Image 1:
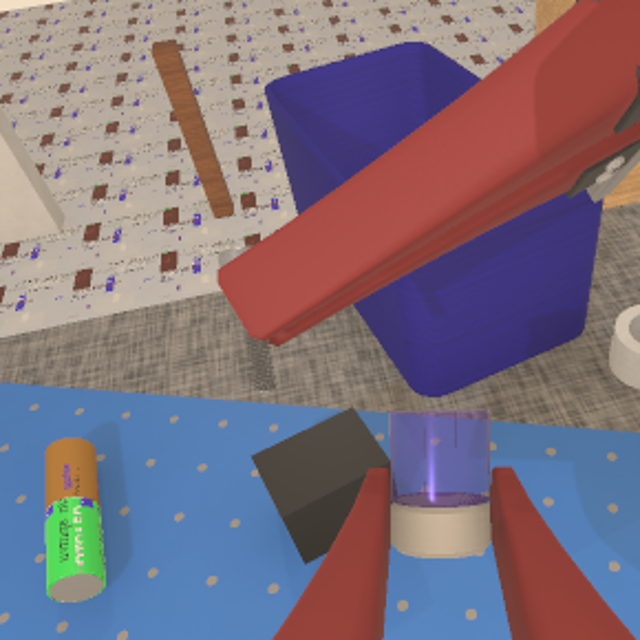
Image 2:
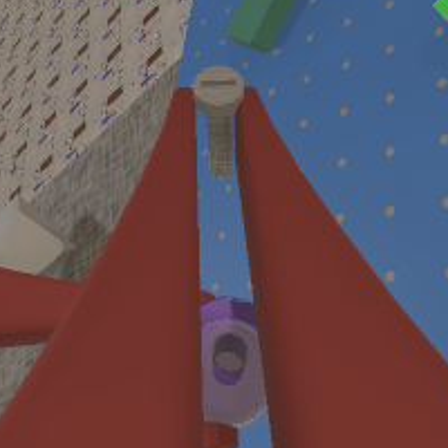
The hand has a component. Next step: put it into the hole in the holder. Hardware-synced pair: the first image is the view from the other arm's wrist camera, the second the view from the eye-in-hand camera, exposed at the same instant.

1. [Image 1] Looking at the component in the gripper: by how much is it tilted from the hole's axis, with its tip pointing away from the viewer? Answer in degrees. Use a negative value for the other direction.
1
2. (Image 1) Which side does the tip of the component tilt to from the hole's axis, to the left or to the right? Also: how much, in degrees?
right, 9°
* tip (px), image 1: (266, 392)
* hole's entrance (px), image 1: (439, 410)
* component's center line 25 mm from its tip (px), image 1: (244, 268)
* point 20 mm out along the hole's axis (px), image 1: (438, 311)
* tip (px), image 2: (221, 170)
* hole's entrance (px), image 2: (230, 351)
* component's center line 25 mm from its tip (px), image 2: (218, 94)
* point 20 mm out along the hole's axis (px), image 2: (234, 326)
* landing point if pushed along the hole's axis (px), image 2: (220, 177)
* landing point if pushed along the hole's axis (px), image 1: (266, 412)
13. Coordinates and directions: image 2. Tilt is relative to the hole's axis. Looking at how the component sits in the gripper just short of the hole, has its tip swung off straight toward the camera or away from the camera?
Its tip has swung 9° toward the camera.
